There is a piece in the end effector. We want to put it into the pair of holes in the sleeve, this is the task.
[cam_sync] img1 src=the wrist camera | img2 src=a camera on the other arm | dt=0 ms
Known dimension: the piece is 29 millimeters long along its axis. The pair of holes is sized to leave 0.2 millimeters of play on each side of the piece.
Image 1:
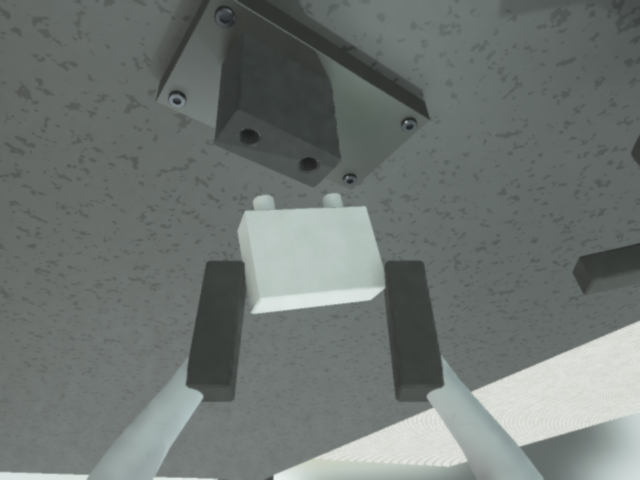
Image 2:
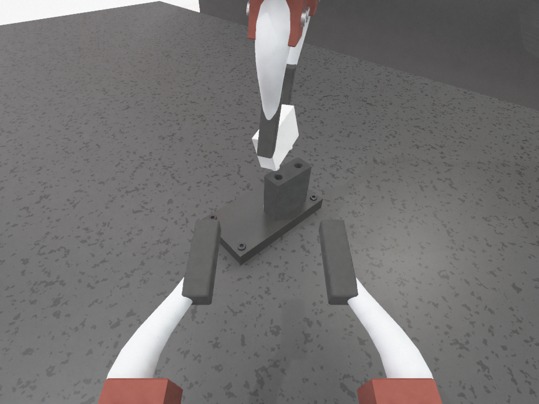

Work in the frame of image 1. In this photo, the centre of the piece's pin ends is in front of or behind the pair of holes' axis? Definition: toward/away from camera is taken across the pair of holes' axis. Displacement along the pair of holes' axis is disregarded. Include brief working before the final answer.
Image 1: leading end at [297, 197], pair of holes at [279, 152]
Image 2: leading end at [282, 158], pair of holes at [288, 170]
Let g be the gap along the axis, d the offset away from image 1's camera, and s the offset to the right in image 1
s ≈ 4.5 mm
In image 1 it looks 12.1 mm out along the axis: 0.7 g + 0.72 d - 0.02 s = 12.1
In image 2 it looks -4.9 mm across the axis (right is positive): -0.99 d - 0.13 s = -4.9
Solving: g = 12.9 mm, d = 4.4 mm
Final answer: behind
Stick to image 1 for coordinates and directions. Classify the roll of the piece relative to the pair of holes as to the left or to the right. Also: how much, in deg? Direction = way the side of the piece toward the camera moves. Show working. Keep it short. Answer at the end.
Across its leading end, its midline runs from [253, 198] to [339, 196]
Matched to the pair of holes, that would run from [258, 190] to [332, 203]
So it's rolled about 19° to the left
Final answer: 19° left
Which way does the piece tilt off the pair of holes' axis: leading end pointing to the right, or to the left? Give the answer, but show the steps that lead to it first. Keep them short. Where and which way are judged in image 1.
Leading end at [297, 197]
20 mm back along its center line: [312, 265]
If it were straight, that would be at [300, 259]
The difference has a component of 12.6 px to the right
At about 3.98 px/mm, that's 12.6 / 3.98 = 3.2 mm
Its rear end leans asin(3.2 / 20) = 9° that way, so its leading end points to the left
Final answer: left
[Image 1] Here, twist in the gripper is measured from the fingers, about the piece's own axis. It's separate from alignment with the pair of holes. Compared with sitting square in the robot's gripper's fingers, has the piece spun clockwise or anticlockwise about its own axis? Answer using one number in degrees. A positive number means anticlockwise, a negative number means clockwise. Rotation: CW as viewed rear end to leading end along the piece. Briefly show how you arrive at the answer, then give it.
Across its leading end, its midline runs from [253, 198] to [339, 196]
Square in the fingers, that would run from [252, 205] to [342, 189]
So it's rolled about 18° clockwise
Final answer: -18
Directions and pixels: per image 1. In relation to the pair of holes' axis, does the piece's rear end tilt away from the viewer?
yes
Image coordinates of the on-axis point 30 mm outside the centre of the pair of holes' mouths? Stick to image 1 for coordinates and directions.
[281, 239]
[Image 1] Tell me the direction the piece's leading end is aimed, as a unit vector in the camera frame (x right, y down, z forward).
[-0.21, -0.90, 0.39]
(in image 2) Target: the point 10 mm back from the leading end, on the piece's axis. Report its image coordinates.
[279, 146]
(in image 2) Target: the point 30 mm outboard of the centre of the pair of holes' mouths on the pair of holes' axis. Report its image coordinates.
[292, 132]
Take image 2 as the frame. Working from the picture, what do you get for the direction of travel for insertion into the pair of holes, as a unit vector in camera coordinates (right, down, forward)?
[-0.03, 0.70, 0.71]
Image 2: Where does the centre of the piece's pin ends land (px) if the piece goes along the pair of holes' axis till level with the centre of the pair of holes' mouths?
[281, 173]
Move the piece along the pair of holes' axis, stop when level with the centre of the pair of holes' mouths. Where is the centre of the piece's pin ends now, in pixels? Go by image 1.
[296, 163]
